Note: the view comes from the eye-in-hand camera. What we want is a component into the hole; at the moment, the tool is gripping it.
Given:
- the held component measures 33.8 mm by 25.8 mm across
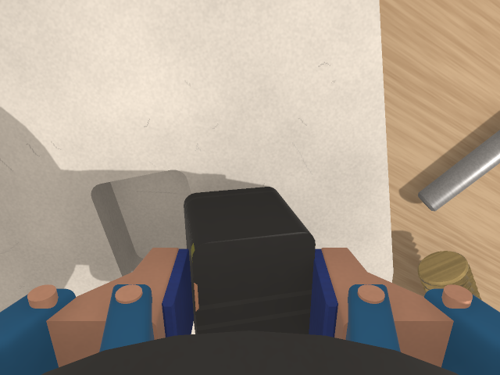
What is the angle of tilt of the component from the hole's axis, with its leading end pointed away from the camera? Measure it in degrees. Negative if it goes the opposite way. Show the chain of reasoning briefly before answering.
Leading end at [233, 245]
20 mm back along its center line: [248, 287]
If it were straight, that would be at [233, 291]
The difference has a component of 5.0 px closer to the camera
At about 3.57 px/mm, that's 5.0 / 3.57 = 1.4 mm
Its rear end leans asin(1.4 / 20) = 4° that way, so its leading end points farther from the camera
Answer: 4
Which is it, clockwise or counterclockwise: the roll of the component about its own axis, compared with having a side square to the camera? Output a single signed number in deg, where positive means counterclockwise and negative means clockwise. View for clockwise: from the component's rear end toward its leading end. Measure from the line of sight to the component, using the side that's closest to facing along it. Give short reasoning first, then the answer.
Across its leading end, its midline runs from [186, 251] to [277, 240]
Square to the camera, that would run from [189, 262] to [276, 229]
So it's rolled about 17° clockwise
Answer: -17
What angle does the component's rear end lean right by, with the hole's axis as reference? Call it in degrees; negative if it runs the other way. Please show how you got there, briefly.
Leading end at [233, 245]
20 mm back along its center line: [248, 287]
If it were straight, that would be at [233, 291]
The difference has a component of 14.2 px right
At about 4.26 px/mm, that's 14.2 / 4.26 = 3.3 mm
Its rear end leans asin(3.3 / 20) = 9° that way, so its leading end points left
Answer: 9
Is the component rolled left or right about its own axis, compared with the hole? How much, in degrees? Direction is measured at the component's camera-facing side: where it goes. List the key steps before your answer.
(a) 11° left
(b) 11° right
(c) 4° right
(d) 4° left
Across its leading end, its midline runs from [186, 251] to [277, 240]
Matched to the hole, that would run from [188, 258] to [277, 233]
So it's rolled about 11° right
Answer: b
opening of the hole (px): [153, 232]
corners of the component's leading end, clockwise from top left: [182, 193], [279, 185], [276, 290], [190, 302]
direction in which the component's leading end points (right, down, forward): [-0.22, -0.35, 0.91]
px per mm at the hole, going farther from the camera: 3.1
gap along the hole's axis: 2.9 mm
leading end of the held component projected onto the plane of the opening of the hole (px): [233, 240]
